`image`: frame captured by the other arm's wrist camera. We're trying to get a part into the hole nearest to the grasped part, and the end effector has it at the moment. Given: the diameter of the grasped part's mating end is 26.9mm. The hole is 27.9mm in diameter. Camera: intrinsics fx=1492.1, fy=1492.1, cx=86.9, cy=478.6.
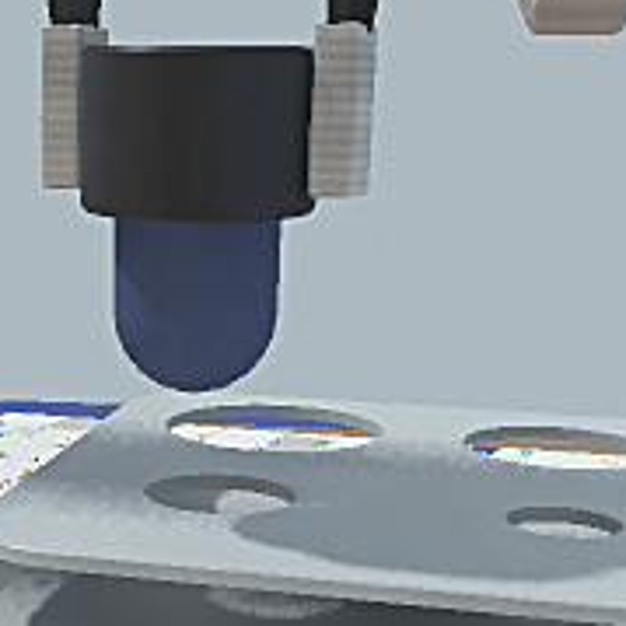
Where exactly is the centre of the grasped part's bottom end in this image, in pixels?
(193, 389)

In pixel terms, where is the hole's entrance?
(220, 493)

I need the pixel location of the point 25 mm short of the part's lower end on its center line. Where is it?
(196, 238)

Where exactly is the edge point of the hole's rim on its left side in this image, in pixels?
(144, 490)

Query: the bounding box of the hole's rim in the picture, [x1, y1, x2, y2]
[144, 474, 297, 513]

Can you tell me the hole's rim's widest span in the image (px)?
153

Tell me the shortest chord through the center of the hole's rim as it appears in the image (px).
39

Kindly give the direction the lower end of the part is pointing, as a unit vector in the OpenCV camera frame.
[0.00, 0.96, 0.29]

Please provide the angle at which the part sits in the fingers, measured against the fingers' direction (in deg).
2

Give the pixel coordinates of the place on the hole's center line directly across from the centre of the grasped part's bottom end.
(224, 369)

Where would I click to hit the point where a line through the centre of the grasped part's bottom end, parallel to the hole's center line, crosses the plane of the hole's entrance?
(189, 520)

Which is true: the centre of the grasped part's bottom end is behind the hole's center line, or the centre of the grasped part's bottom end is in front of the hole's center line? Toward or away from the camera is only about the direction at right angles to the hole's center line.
in front

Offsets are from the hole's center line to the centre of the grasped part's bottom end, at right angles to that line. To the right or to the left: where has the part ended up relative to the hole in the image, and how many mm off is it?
To the left, 5.2 mm

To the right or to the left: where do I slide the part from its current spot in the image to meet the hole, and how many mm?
To the right, 5.2 mm

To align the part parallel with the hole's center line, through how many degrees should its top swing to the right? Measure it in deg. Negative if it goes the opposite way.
0

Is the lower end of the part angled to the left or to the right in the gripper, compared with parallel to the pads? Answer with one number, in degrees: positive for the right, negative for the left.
0
